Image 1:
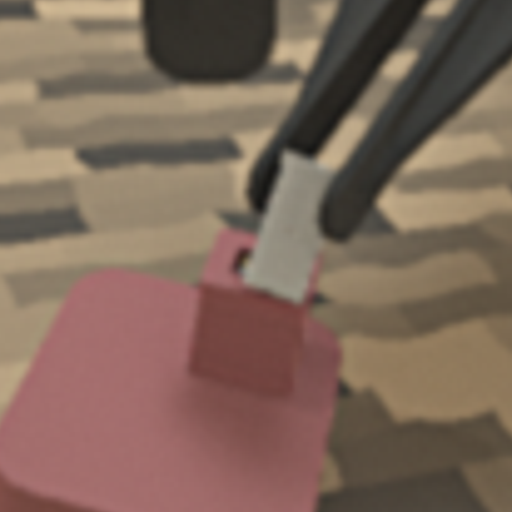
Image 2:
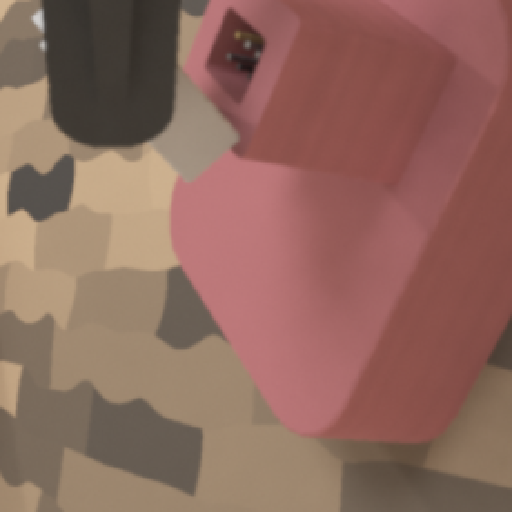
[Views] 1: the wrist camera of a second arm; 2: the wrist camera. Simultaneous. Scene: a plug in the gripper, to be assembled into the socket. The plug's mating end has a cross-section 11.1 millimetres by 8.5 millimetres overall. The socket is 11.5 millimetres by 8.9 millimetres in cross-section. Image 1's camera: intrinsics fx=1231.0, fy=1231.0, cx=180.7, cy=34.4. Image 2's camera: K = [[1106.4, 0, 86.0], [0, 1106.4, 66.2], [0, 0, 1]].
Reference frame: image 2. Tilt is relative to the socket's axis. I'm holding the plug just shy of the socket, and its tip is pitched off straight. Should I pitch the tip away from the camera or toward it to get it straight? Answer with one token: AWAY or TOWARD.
TOWARD
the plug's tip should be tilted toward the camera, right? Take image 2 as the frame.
yes
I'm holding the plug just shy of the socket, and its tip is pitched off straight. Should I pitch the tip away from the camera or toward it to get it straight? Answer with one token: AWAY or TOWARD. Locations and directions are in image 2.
TOWARD
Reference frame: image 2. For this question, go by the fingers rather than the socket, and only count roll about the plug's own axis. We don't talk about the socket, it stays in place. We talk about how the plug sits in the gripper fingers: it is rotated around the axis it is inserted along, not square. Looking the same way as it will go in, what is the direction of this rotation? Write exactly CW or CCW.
CCW
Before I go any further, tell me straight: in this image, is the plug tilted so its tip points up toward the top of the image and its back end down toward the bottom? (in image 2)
No
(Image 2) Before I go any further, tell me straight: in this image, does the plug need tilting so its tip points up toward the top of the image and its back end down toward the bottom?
Yes
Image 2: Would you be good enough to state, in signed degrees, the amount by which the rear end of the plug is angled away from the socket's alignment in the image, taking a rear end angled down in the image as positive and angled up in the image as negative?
-27°
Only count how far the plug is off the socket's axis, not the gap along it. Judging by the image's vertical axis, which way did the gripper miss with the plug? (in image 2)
Down
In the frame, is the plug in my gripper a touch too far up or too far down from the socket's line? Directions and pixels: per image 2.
down
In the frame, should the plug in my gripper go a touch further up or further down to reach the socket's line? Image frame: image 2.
up
